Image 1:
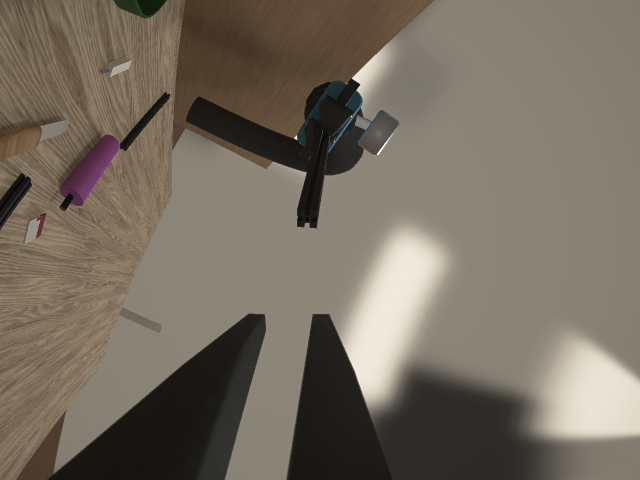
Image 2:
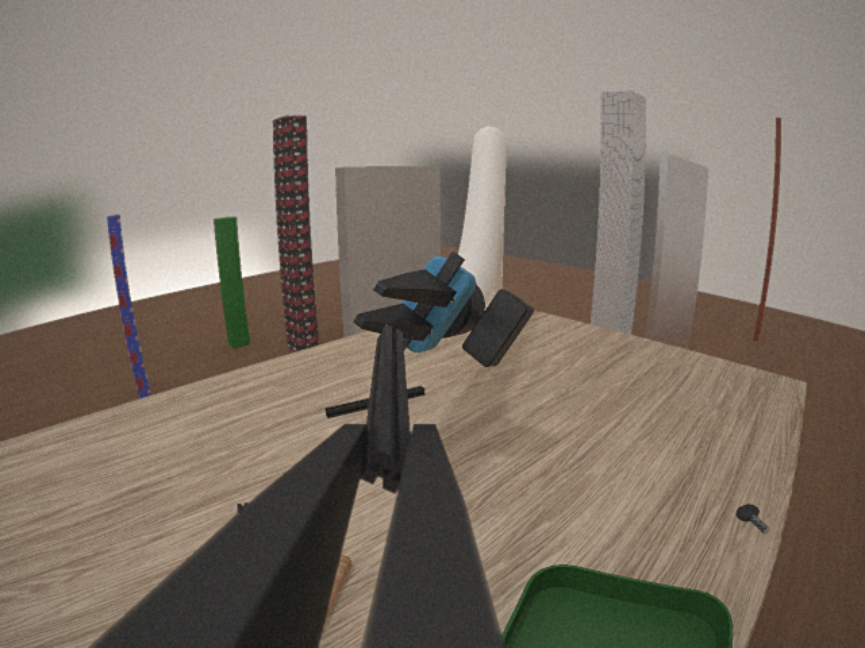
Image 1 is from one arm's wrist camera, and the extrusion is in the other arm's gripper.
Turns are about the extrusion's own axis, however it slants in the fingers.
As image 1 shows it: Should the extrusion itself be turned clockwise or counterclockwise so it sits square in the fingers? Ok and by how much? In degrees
30 degrees clockwise

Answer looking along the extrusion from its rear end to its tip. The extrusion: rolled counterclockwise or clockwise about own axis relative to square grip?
clockwise

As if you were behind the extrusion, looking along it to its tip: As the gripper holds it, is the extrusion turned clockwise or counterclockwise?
clockwise

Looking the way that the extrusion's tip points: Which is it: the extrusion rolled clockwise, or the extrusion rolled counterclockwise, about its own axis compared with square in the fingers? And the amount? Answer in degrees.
30 degrees clockwise
